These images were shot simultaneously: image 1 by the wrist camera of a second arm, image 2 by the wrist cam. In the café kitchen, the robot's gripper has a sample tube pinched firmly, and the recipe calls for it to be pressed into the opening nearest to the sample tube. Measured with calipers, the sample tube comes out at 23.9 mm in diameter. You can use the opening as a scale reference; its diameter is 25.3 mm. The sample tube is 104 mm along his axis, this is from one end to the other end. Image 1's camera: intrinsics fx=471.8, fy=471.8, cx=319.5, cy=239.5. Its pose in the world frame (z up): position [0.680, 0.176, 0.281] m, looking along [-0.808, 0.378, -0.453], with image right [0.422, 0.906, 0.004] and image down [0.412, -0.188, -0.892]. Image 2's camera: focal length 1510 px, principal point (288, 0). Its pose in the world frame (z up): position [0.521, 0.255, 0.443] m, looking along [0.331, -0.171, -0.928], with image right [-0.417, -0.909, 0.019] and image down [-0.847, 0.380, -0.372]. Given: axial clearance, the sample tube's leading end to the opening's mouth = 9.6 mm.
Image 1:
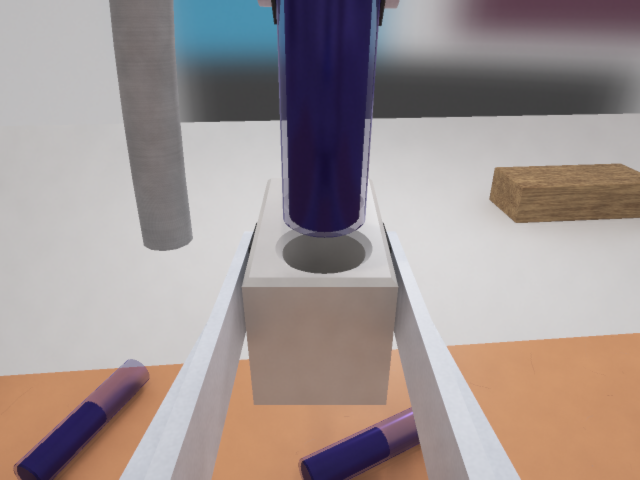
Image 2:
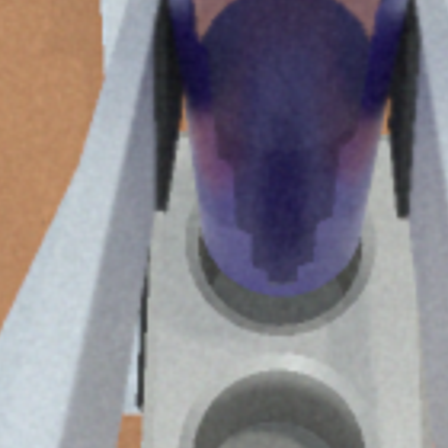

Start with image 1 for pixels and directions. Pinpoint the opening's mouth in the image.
(323, 246)
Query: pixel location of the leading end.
(324, 219)
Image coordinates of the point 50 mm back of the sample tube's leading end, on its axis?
(327, 32)
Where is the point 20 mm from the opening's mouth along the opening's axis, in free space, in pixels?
(324, 185)
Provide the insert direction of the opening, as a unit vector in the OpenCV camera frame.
[0.00, 0.86, 0.50]
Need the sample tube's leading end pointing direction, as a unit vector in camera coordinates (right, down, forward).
[-0.01, 0.86, 0.51]
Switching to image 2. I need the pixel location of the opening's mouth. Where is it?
(280, 240)
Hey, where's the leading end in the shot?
(281, 217)
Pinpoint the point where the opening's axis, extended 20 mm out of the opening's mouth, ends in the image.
(283, 200)
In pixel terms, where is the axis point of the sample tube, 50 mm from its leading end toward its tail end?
(285, 91)
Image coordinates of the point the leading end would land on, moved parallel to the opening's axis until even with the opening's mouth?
(280, 236)
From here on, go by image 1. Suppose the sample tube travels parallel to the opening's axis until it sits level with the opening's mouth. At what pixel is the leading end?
(324, 247)
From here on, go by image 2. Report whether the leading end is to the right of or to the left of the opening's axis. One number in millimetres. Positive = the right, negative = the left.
0
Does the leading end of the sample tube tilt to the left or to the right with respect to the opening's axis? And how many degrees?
right, 1°
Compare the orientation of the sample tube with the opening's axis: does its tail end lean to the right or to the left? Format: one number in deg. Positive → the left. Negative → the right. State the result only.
1
